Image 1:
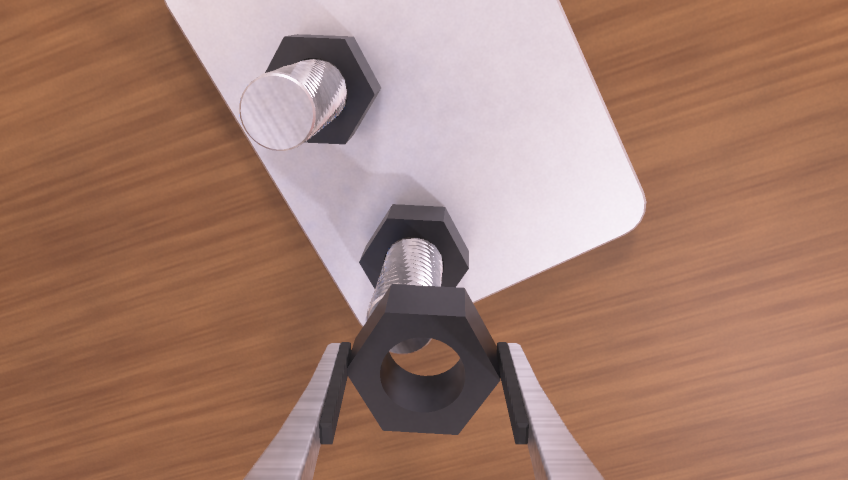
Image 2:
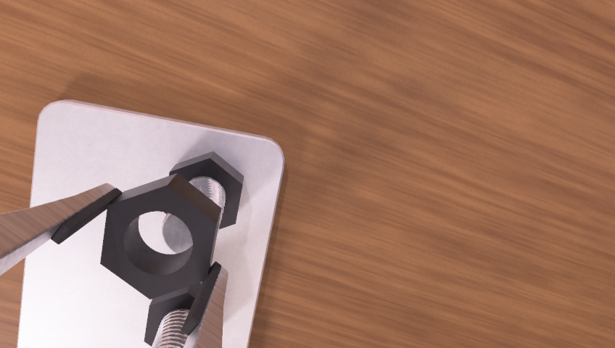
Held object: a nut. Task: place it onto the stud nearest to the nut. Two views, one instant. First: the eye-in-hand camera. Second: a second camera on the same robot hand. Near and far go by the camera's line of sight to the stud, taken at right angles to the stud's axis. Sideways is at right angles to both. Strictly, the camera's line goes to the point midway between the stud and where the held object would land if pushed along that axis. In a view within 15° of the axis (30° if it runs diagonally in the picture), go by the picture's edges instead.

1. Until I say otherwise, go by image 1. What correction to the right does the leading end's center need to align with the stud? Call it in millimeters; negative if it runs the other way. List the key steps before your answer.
Leading end at (425, 341), stud at (400, 324)
Gap along the axis ≈ 6.4 mm
Pushed straight on, it lands at (427, 327)
Its miss has a component of 26.9 px to the right
Scale that way ≈ 4.59 px/mm
Offset = 26.9 / 4.59 = 5.9 mm
So: -5.9
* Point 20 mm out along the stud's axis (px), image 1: (390, 371)
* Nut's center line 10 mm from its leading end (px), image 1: (423, 366)
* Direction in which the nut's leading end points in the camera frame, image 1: [0.05, -0.33, 0.94]
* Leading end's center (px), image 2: (169, 225)
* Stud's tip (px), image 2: (189, 232)
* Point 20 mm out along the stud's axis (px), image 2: (177, 260)
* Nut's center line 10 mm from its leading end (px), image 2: (161, 238)
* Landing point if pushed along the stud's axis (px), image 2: (173, 218)
